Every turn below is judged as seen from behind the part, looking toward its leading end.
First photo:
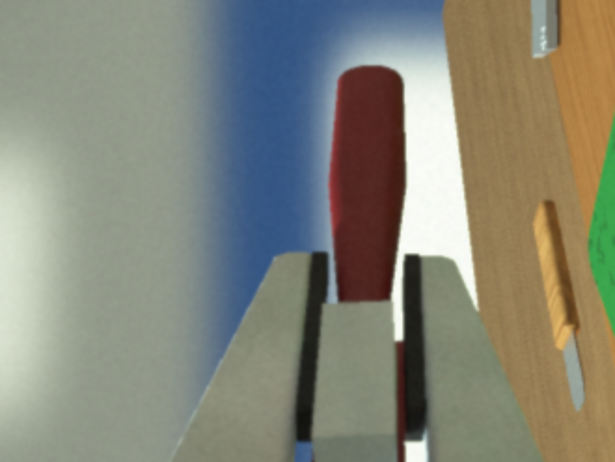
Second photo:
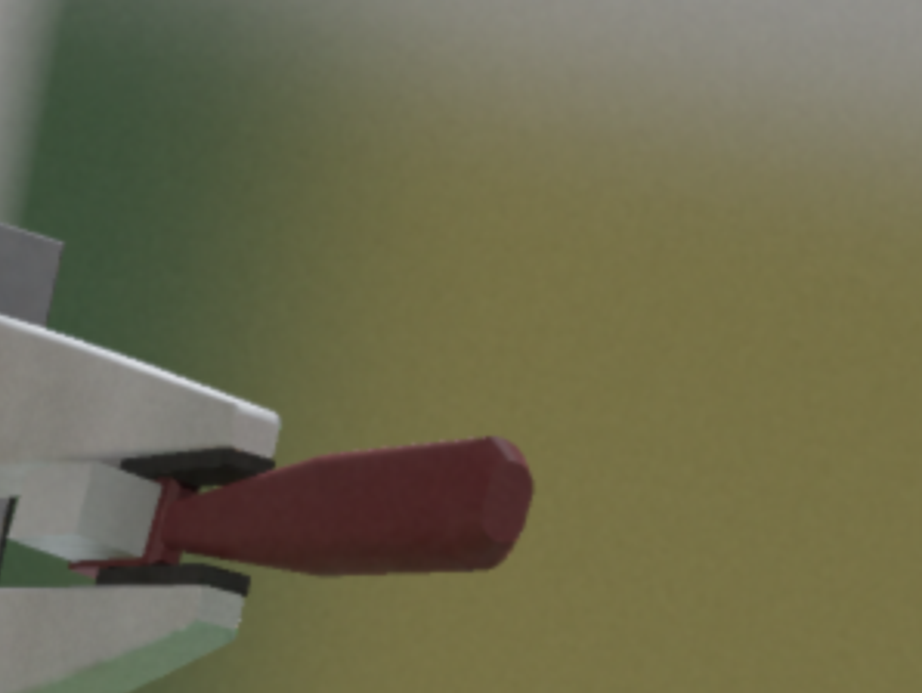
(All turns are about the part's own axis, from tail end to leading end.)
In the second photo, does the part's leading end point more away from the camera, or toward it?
toward

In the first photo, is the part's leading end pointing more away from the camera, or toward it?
away

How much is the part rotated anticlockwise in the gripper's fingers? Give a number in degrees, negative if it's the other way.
4

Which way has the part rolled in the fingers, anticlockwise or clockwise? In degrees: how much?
4° anticlockwise
